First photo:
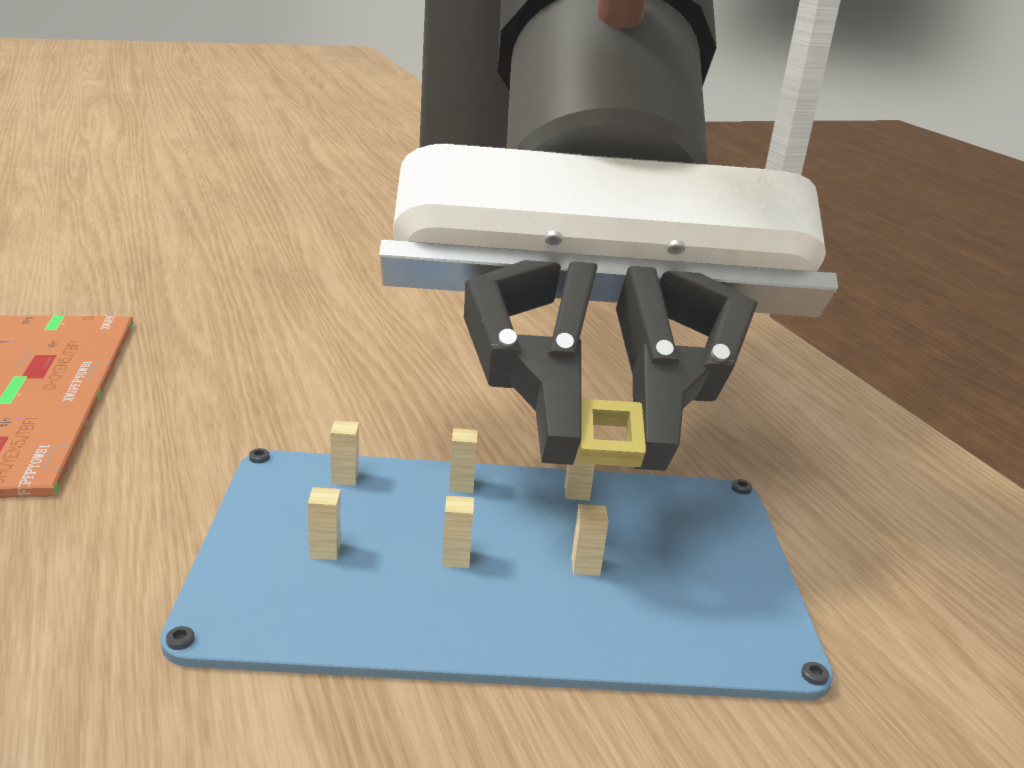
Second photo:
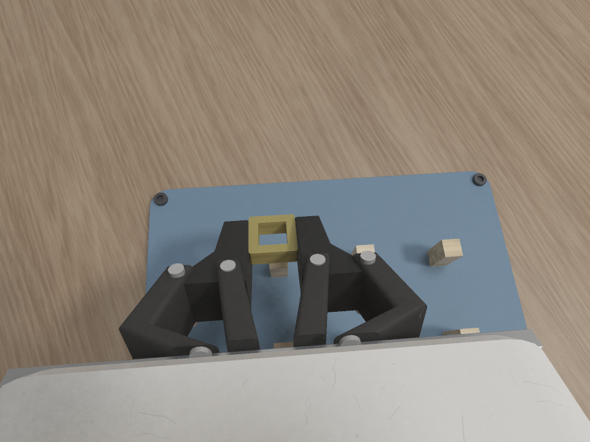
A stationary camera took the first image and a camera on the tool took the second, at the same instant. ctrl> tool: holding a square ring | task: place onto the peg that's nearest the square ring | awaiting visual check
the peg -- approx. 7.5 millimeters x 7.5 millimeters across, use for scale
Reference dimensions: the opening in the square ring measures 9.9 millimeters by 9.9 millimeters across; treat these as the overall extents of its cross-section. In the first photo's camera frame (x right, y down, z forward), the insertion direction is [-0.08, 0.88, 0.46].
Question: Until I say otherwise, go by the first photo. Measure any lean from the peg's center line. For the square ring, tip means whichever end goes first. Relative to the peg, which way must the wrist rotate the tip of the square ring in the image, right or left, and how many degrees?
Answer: Right, 3.3 degrees
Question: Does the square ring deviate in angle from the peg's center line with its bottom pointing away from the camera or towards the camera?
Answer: away
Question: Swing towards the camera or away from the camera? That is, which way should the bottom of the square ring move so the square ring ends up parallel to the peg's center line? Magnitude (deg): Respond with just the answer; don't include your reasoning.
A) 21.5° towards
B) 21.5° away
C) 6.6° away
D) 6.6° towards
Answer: A
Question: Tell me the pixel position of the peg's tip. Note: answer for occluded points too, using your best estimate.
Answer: x=593, y=512
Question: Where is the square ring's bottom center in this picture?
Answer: x=608, y=440
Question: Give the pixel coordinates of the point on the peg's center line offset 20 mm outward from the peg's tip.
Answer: x=602, y=450
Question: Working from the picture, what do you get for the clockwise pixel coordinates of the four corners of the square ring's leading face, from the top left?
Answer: x=576, y=414, x=637, y=418, x=641, y=467, x=578, y=464
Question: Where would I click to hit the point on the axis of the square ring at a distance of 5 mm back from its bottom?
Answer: x=611, y=428
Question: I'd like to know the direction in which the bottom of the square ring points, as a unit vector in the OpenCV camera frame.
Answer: [-0.07, 0.65, 0.76]
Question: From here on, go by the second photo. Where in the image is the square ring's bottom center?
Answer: x=273, y=244
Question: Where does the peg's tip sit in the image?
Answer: x=278, y=259
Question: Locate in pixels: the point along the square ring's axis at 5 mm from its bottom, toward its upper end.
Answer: x=272, y=236
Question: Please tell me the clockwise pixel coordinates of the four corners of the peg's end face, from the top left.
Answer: x=268, y=251, x=286, y=250, x=287, y=267, x=269, y=269
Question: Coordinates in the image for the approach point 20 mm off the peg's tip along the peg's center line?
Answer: x=276, y=246
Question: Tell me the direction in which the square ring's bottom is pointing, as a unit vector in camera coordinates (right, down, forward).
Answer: [0.01, 0.65, 0.76]
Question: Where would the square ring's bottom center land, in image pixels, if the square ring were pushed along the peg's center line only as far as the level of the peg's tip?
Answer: x=275, y=259
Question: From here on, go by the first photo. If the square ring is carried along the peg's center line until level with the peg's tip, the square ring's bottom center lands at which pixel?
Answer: x=597, y=513
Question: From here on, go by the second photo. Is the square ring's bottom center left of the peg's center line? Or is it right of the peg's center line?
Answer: left
